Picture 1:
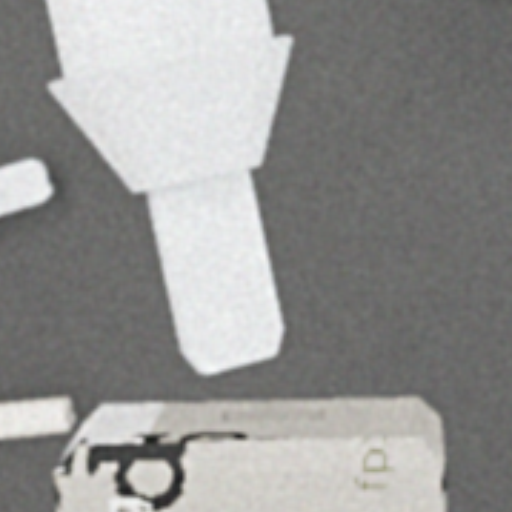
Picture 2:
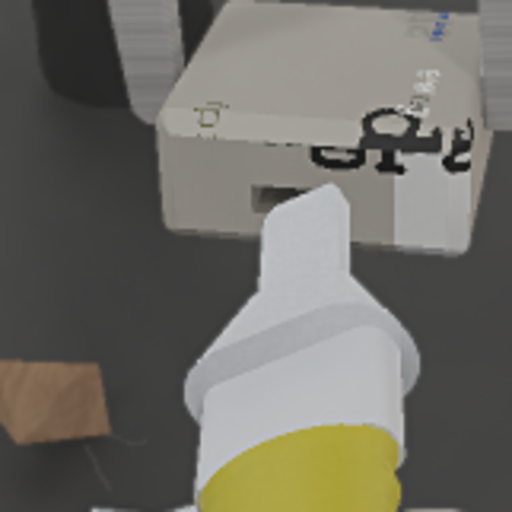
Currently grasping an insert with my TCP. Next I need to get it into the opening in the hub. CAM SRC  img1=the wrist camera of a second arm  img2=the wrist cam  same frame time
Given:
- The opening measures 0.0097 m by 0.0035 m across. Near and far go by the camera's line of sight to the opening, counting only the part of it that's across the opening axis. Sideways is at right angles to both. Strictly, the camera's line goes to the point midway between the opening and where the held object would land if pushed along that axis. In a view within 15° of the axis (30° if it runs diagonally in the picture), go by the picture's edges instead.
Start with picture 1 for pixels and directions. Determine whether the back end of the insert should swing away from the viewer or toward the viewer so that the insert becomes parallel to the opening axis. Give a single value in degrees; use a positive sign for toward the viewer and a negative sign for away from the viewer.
7

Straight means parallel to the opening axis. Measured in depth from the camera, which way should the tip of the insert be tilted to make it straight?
Away from the camera

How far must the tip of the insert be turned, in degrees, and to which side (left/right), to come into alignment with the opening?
10 degrees, left

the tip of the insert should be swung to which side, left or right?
left

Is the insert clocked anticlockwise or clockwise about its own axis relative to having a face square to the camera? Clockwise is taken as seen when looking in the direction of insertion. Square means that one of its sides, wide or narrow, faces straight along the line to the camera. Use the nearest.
anticlockwise

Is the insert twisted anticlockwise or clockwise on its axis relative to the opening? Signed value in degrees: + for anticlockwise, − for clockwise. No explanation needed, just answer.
26

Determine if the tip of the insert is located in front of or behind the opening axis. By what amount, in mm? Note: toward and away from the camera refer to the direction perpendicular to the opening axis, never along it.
in front, 4 mm

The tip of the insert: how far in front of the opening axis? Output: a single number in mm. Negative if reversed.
4
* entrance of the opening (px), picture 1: x=273, y=415
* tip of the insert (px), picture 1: x=237, y=363
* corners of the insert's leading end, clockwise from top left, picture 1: x=199, y=371, x=267, y=353, x=275, y=354, x=206, y=373
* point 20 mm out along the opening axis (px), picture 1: x=264, y=204
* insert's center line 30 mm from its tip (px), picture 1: x=166, y=34
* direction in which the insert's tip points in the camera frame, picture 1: [0.20, 0.98, 0.08]
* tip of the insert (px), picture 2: x=307, y=201
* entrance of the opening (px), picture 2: x=295, y=202
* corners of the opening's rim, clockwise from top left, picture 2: x=250, y=185, x=339, y=191, x=339, y=219, x=252, y=212
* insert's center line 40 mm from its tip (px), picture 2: x=298, y=478
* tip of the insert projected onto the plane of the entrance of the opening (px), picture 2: x=318, y=172
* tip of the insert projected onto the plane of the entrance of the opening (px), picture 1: x=240, y=429

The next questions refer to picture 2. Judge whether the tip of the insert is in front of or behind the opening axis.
in front

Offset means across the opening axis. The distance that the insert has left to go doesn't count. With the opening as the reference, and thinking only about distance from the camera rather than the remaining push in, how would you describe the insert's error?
Closer to the camera than the target
